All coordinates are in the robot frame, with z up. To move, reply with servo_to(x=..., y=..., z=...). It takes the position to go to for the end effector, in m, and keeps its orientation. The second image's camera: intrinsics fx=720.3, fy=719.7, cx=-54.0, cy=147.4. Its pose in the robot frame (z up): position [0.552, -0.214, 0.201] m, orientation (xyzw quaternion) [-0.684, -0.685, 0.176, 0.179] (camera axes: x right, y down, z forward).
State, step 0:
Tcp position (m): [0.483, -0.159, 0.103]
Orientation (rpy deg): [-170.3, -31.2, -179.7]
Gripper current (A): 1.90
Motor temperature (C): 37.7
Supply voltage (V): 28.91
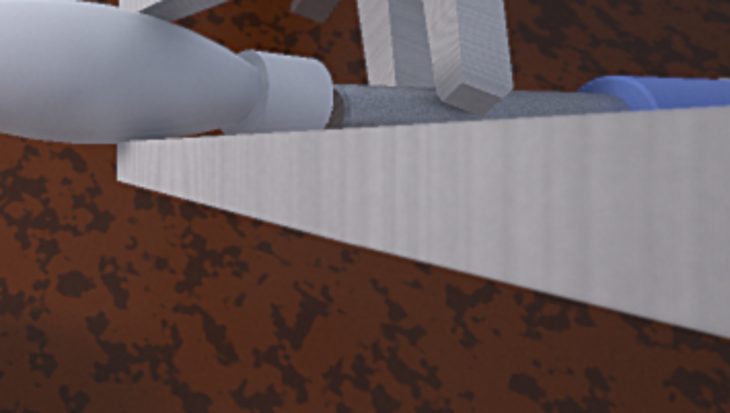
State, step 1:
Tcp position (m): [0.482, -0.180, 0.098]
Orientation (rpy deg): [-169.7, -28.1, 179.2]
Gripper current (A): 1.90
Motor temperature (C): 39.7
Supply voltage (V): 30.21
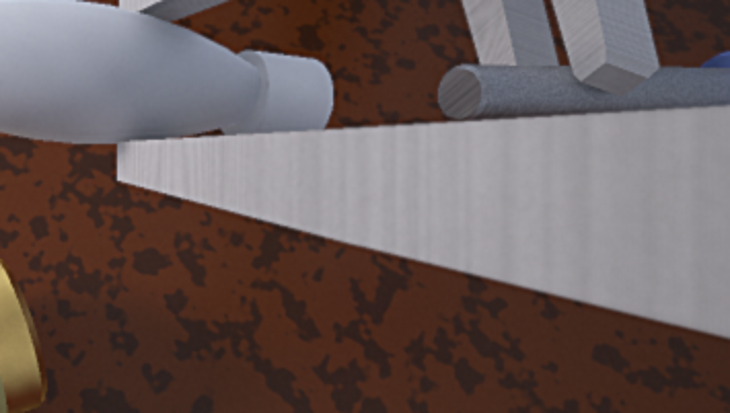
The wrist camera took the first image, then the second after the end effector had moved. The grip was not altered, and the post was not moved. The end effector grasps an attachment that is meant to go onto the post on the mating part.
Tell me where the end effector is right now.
[0.482, -0.180, 0.098]
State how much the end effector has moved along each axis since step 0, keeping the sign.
[-0.001, -0.021, -0.005]
